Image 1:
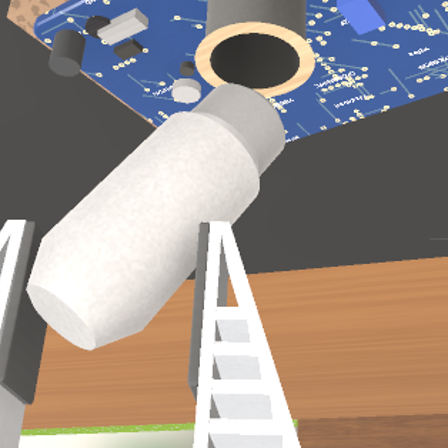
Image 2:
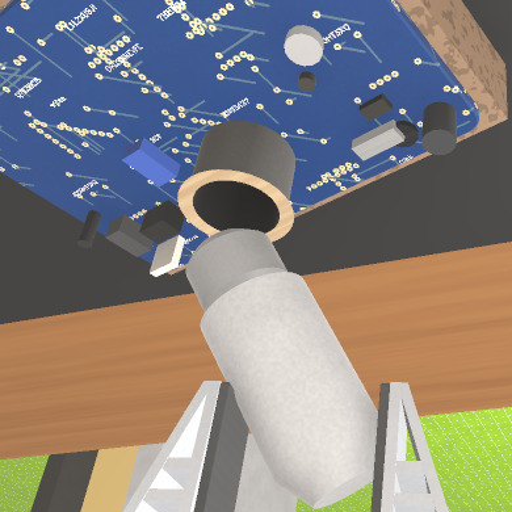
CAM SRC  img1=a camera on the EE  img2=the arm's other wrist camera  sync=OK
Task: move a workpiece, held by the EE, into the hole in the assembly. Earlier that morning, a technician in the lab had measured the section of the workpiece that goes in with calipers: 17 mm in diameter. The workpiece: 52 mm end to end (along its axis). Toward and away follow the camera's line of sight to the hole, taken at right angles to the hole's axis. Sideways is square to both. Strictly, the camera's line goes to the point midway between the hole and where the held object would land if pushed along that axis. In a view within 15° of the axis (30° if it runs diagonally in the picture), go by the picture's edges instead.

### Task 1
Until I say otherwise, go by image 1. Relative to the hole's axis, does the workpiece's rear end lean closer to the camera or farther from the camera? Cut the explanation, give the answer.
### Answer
Closer

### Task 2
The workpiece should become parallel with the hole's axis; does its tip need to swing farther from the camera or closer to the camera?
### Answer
Closer

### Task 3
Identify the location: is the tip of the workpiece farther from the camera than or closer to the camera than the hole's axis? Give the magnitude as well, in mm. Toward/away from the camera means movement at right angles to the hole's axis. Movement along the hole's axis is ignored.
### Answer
Farther, 2 mm

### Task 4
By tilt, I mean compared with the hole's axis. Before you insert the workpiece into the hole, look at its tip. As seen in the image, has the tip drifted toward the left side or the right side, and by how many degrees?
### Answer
The right side, 32 degrees

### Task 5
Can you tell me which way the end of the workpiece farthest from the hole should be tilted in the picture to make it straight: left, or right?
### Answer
Right
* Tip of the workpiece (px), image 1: (254, 113)
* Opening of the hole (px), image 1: (254, 62)
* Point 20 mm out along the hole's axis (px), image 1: (251, 150)
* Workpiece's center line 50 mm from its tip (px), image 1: (70, 307)
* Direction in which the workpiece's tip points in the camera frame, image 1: [0.56, -0.61, 0.56]
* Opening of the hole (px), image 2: (236, 209)
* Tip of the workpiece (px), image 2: (223, 248)
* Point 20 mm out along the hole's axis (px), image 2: (217, 291)
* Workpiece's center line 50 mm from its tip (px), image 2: (343, 476)
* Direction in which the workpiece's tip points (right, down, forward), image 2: [-0.50, -0.81, 0.32]
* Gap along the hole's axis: 11 mm
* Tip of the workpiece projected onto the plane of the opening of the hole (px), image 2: (233, 204)
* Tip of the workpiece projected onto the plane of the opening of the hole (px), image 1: (255, 67)
